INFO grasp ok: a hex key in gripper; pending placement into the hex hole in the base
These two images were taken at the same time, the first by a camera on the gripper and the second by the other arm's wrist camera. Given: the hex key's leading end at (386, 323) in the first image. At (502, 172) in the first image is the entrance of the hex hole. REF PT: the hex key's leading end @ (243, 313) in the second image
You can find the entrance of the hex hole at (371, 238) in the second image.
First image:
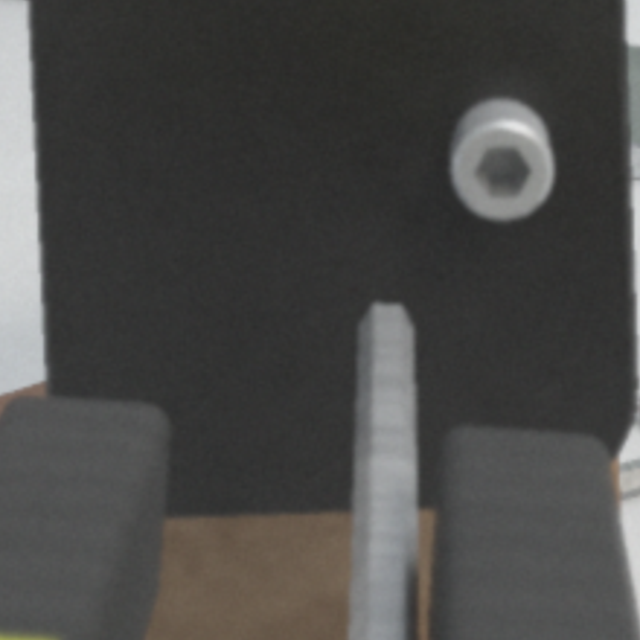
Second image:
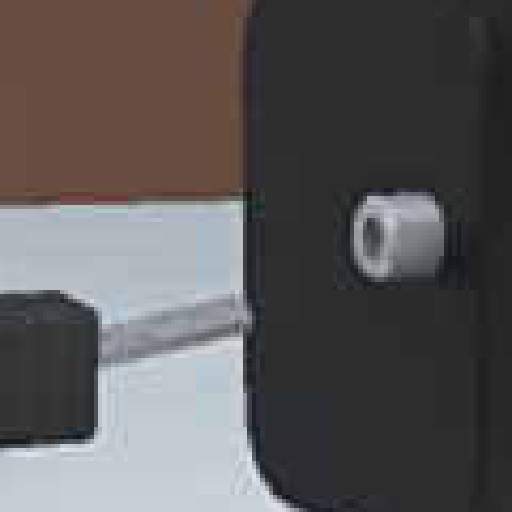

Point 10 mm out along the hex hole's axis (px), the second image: (278, 242)
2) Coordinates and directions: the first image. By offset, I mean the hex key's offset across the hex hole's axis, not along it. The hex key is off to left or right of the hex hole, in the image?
Left
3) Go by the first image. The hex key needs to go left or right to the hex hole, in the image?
Right
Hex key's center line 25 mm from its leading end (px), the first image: (384, 589)
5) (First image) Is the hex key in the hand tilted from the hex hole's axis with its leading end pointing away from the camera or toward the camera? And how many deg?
Toward, 9°
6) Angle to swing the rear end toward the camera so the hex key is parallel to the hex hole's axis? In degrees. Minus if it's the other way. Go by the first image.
+9
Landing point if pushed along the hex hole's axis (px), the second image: (326, 308)
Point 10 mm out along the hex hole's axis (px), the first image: (507, 222)
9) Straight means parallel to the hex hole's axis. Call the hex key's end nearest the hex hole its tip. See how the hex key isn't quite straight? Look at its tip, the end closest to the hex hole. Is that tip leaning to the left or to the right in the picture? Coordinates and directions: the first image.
Left
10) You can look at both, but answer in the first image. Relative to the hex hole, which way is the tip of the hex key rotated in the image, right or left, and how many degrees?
Left, 2 degrees
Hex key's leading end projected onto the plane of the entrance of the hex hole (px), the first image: (390, 271)
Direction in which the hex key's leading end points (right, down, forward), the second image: [0.82, -0.23, 0.52]
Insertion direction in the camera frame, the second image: [0.85, -0.07, 0.53]
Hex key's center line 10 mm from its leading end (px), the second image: (151, 335)
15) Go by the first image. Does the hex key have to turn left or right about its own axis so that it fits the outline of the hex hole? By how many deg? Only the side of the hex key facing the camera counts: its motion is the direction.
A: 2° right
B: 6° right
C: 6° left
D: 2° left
C
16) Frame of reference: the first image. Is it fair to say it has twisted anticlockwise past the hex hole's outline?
No
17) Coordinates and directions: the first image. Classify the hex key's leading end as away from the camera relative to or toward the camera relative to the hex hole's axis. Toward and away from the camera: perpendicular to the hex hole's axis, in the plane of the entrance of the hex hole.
Away
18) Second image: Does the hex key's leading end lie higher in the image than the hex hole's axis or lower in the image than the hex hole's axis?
Lower
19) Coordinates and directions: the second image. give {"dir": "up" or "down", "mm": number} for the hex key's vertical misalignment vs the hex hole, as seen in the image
{"dir": "down", "mm": 7}
